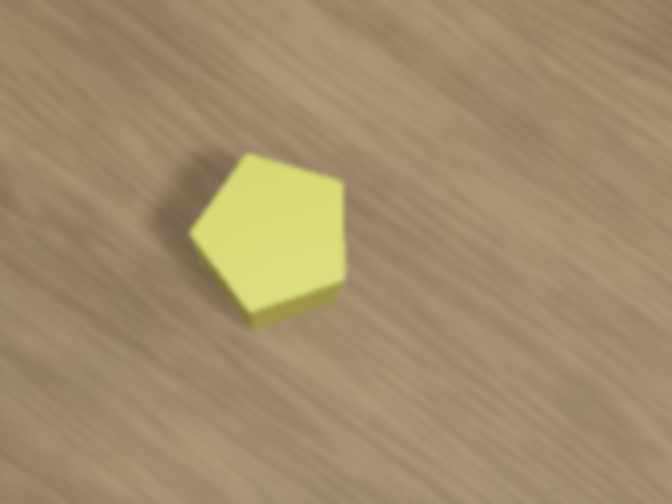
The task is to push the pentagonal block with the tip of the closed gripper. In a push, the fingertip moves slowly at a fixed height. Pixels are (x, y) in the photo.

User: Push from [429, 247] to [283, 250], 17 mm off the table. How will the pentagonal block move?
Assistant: It slides along with almost no turn.

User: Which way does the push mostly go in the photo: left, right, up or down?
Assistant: left
